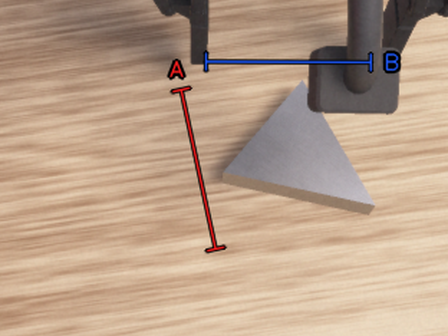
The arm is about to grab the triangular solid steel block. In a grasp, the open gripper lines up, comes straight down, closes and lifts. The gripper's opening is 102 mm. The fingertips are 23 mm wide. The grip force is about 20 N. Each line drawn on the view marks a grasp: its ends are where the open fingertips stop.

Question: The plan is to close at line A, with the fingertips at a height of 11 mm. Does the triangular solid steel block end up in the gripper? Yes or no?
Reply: No
